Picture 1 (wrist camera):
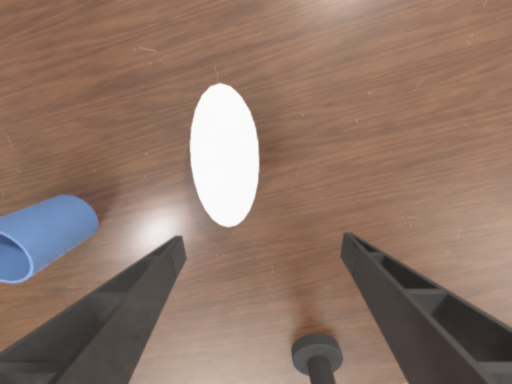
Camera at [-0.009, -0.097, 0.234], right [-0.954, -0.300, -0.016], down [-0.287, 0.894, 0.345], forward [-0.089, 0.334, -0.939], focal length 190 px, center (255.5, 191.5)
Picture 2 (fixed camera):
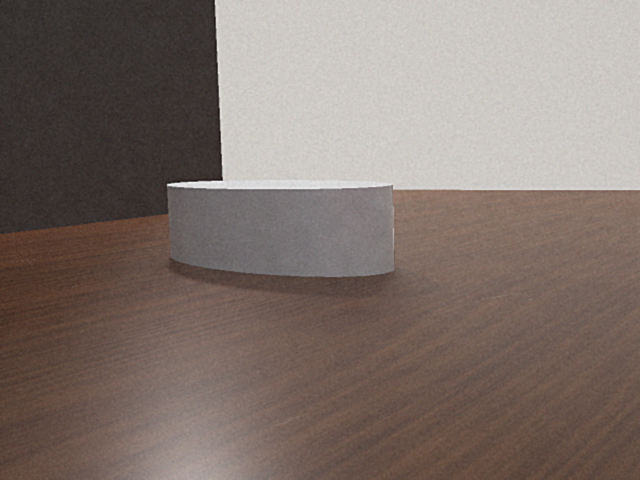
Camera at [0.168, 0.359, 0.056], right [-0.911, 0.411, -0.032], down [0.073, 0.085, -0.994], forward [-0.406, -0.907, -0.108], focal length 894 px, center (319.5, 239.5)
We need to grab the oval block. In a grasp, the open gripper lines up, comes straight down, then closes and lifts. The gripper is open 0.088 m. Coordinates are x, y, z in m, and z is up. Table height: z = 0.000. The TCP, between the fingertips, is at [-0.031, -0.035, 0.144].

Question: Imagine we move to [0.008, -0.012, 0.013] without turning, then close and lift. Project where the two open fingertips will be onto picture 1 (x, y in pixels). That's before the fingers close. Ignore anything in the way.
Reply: [189, 189] and [260, 187]

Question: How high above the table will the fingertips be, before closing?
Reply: 0.013 m

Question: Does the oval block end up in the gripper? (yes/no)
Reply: yes

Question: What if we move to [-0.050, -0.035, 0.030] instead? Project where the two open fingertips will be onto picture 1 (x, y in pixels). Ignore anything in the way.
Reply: [238, 190] and [316, 188]

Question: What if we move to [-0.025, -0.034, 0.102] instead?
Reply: [197, 213] and [311, 211]
